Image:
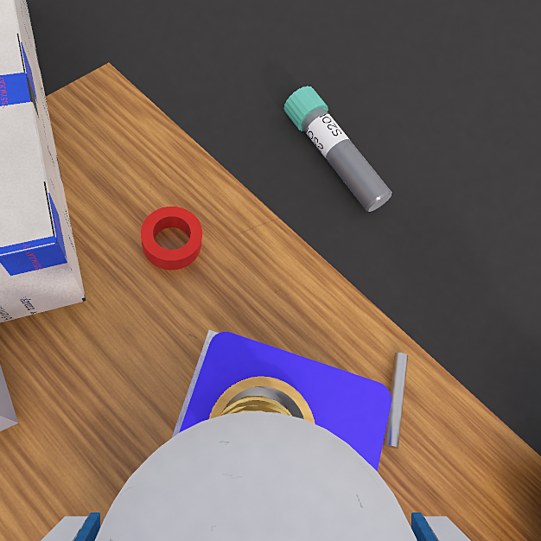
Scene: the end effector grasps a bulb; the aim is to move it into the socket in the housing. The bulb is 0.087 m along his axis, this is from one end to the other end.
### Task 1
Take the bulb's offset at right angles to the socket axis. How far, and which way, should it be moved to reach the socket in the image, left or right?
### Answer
2.4 mm right
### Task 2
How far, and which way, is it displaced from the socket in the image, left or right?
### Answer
2.4 mm left
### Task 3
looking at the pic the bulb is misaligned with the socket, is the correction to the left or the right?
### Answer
to the right
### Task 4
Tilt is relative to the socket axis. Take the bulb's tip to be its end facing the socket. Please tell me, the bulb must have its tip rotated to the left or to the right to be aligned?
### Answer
To the left.
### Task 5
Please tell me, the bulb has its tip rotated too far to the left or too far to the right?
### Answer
Too far to the right.
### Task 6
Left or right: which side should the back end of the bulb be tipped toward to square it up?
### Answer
Right
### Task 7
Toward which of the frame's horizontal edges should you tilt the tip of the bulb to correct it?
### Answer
Toward the bottom edge
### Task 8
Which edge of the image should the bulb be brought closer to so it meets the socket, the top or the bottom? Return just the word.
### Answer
top
